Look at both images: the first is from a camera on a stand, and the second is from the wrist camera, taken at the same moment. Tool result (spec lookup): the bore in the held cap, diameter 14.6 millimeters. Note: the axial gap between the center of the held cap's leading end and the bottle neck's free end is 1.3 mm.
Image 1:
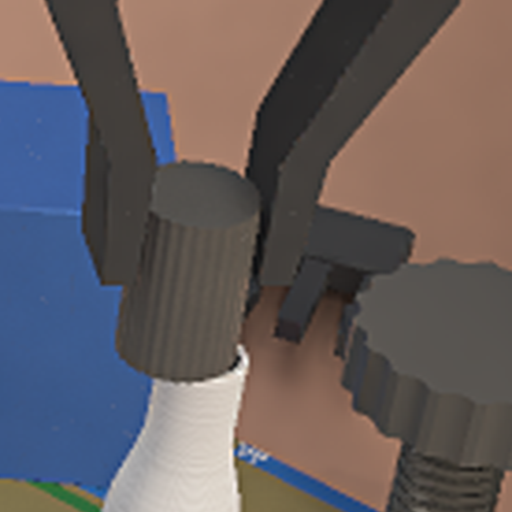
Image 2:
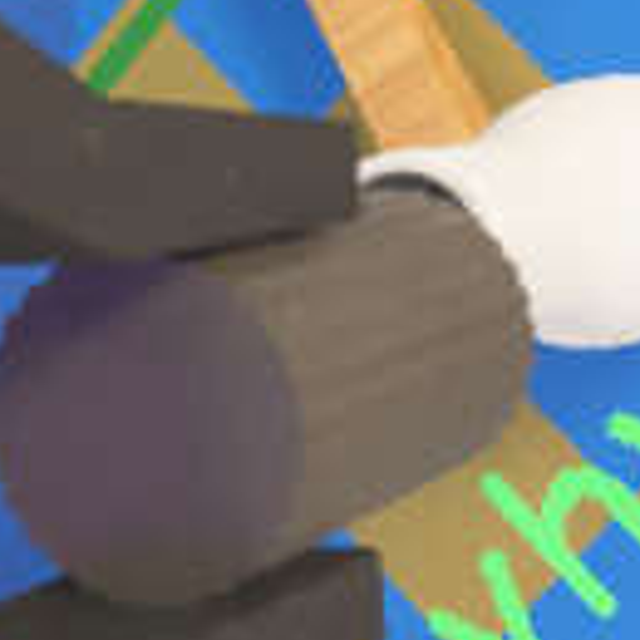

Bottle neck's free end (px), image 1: (204, 353)
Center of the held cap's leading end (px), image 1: (175, 347)
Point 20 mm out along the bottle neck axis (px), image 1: (224, 252)
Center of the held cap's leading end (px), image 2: (402, 332)
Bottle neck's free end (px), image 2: (403, 255)
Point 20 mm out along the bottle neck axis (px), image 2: (245, 289)
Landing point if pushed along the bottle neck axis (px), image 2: (411, 329)
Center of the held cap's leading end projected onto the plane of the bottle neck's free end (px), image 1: (173, 354)
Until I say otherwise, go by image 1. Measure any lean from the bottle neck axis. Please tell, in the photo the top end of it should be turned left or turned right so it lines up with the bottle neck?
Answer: right
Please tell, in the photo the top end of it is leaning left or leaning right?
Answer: left
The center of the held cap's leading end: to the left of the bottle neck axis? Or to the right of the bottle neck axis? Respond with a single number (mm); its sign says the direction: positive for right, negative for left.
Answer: -5
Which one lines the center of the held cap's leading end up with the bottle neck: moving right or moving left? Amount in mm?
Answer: Right, 5 mm
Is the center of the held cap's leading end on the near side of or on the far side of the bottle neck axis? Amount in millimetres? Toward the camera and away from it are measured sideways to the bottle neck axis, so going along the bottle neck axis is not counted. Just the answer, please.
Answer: Near side, 2 mm
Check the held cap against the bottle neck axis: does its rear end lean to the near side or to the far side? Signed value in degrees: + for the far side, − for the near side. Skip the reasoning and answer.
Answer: -1
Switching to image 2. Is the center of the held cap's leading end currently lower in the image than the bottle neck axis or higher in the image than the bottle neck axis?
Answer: Lower
